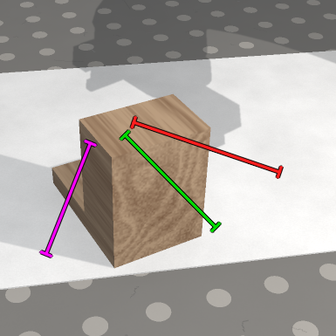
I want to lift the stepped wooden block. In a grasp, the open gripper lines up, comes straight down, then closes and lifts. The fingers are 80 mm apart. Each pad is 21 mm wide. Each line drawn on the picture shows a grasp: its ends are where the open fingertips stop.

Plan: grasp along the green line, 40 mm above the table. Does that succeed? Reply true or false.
true
